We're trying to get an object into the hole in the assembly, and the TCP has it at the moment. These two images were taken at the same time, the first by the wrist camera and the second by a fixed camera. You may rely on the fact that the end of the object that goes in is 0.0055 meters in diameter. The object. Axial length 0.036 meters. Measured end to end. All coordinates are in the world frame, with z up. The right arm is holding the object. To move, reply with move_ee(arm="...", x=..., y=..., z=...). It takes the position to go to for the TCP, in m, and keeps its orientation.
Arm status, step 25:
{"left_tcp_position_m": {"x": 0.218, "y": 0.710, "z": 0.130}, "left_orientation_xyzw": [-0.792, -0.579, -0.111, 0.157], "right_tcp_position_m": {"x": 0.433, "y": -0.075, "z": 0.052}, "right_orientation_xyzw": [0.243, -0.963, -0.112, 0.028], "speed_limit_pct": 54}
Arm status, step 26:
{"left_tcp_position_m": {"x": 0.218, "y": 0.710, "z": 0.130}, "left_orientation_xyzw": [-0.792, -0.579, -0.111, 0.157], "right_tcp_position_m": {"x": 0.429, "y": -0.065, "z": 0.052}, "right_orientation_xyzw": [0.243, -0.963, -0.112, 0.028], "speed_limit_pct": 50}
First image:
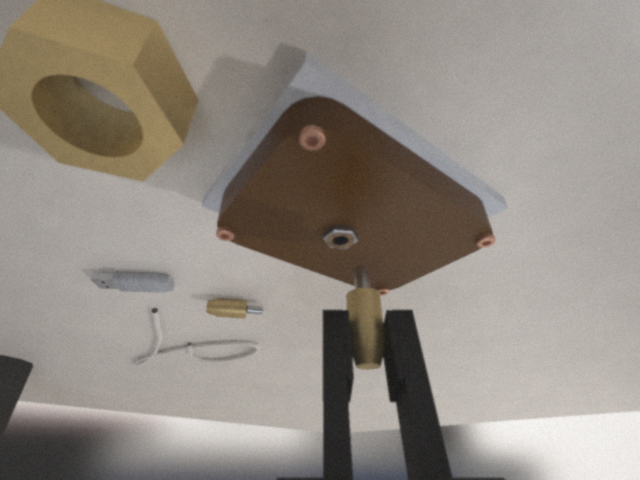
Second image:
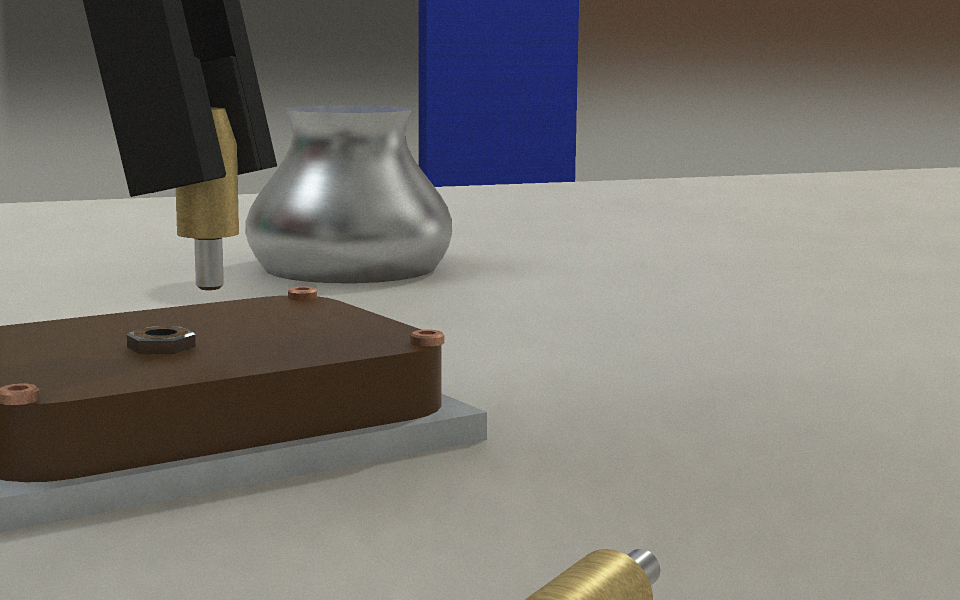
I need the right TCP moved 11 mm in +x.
move_ee(arm="right", x=0.440, y=-0.065, z=0.052)
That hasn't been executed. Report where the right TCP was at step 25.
{"x": 0.433, "y": -0.075, "z": 0.052}
